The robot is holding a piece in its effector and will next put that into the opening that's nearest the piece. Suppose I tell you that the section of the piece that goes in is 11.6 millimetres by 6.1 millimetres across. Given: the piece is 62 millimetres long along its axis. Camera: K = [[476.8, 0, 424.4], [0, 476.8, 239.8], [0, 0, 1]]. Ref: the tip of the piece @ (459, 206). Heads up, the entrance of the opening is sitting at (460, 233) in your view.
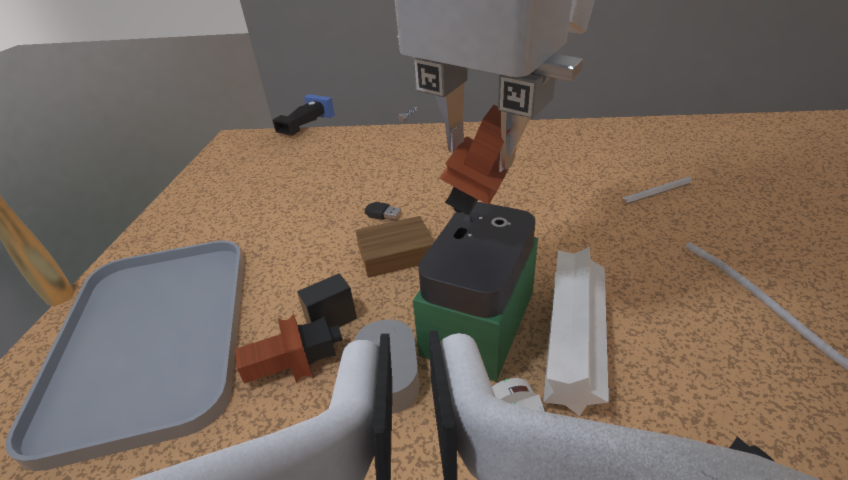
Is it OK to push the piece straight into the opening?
No. Tilt the piece's top 19 degrees to the left and 11 degrees further from the camera, pivoting on its lower end. Then guide it straight in.
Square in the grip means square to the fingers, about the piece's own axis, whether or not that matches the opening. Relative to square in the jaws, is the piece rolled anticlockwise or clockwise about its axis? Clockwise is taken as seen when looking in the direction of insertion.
Anticlockwise
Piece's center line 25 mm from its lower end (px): (474, 174)
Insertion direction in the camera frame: [0.06, 0.80, 0.60]
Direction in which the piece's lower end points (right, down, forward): [-0.27, 0.63, 0.73]
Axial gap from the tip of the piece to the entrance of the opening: 19 mm
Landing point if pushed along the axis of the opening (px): (460, 233)
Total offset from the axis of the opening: 0 mm
